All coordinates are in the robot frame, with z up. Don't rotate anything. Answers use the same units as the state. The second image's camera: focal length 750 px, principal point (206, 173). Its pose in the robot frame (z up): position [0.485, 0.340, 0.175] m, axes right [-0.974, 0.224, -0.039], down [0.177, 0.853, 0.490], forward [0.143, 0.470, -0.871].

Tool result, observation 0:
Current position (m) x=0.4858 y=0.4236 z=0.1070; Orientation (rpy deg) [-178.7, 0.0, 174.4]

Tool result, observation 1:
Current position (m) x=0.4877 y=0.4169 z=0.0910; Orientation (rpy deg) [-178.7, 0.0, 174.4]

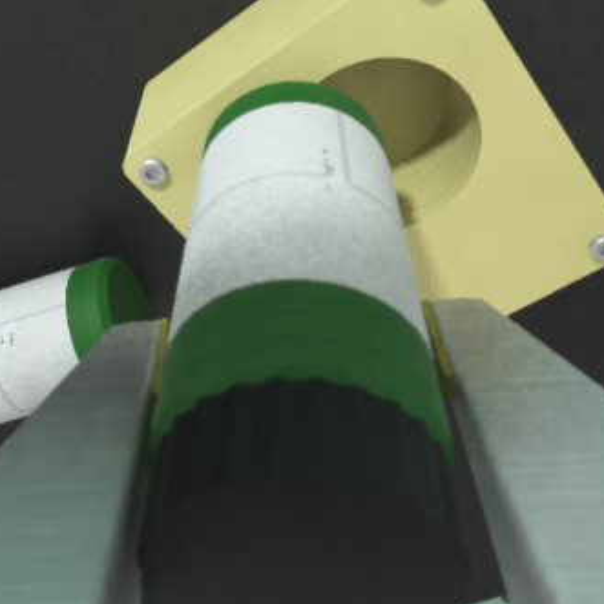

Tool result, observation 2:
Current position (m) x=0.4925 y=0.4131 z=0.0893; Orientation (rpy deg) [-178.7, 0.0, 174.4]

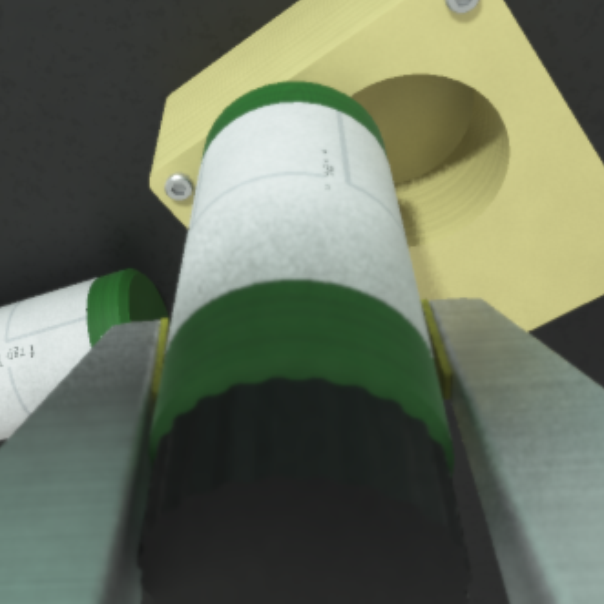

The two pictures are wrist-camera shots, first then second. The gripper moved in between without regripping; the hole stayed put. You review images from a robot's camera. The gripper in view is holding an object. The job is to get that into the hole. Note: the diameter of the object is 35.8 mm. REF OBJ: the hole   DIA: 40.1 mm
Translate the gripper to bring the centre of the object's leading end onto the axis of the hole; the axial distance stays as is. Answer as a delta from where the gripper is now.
x=-0.0224 y=0.0078 z=0.0000
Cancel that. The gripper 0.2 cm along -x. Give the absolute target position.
x=0.4905 y=0.4131 z=0.0893
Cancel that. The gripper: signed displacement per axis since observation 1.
x=0.0048 y=-0.0038 z=-0.0017
